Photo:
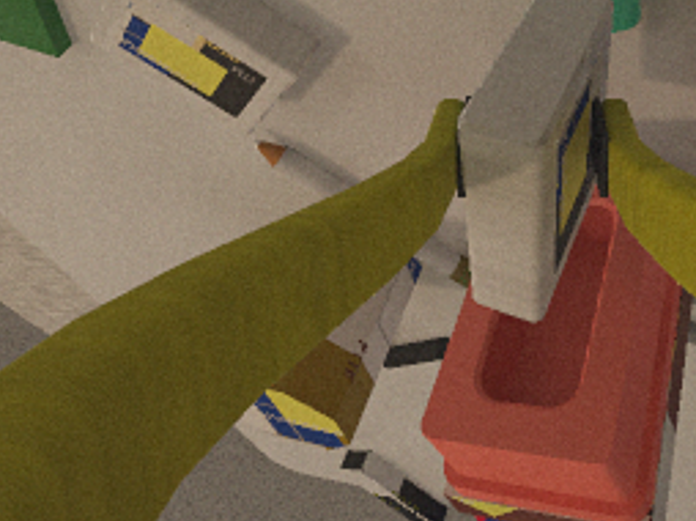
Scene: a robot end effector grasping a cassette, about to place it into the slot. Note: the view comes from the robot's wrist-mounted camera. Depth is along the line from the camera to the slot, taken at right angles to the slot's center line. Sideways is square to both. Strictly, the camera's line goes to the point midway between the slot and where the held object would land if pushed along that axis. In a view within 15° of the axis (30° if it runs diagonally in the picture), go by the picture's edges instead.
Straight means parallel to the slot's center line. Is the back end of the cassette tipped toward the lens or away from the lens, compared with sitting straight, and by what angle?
Toward the lens, 8°
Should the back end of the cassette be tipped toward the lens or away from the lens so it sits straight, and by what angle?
Away from the lens, 8°
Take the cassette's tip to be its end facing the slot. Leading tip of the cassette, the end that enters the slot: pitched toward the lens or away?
Away
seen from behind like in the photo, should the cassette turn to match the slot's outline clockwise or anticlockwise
anticlockwise
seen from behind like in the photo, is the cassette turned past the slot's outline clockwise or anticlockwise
clockwise
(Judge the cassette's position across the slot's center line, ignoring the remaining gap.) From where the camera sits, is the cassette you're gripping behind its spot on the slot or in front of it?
Behind
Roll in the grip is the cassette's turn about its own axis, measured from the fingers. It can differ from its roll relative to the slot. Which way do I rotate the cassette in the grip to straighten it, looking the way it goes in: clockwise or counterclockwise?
counterclockwise
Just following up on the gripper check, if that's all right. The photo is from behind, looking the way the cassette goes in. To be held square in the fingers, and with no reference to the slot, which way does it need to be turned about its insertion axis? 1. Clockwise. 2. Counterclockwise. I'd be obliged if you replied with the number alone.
2
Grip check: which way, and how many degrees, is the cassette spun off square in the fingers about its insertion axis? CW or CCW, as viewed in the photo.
CW 21°
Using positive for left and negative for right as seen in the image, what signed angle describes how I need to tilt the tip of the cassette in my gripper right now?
-16°
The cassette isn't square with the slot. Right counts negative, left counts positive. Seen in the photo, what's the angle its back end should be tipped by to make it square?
16°
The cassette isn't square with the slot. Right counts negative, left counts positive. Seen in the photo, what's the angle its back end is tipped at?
-16°
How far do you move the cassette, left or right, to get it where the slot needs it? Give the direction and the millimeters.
3.6 mm left
